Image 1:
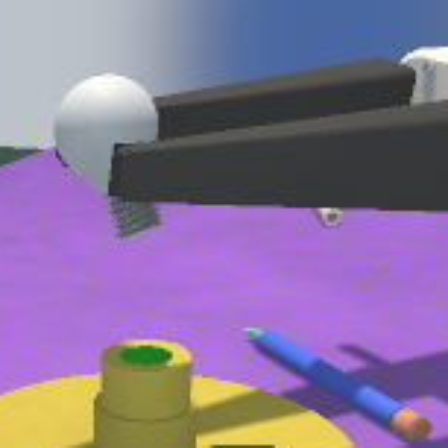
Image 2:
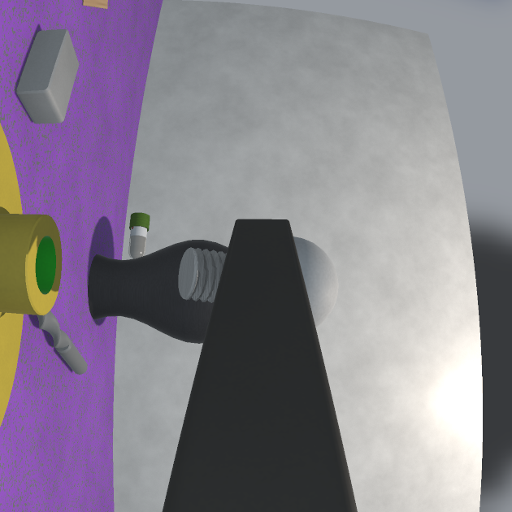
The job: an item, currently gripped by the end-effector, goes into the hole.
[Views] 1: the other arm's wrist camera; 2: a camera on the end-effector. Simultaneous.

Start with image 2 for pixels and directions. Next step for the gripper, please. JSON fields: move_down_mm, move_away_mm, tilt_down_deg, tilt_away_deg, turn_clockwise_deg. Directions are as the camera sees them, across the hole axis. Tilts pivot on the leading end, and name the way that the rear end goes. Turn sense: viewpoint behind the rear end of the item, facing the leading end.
{"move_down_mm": -0.5, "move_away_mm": -1.8, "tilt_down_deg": -5, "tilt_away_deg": -21, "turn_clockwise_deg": 0}
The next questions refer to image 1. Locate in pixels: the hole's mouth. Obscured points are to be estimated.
[145, 355]
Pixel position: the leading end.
[141, 232]
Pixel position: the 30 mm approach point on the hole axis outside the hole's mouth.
[147, 258]
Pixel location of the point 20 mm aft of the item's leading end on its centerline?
[118, 165]
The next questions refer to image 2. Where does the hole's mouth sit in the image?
[46, 265]
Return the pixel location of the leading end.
[185, 273]
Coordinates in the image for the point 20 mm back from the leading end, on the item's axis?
[254, 281]
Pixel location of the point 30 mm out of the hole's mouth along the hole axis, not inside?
[156, 270]
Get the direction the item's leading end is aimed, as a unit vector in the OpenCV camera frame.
[-0.88, -0.13, -0.46]
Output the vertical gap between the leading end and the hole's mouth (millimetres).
37.4
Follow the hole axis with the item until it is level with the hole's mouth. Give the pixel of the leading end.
[48, 267]
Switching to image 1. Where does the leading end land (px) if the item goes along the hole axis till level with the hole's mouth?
[140, 354]
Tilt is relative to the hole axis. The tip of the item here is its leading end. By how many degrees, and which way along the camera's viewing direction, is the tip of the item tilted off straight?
10° toward the camera
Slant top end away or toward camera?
toward
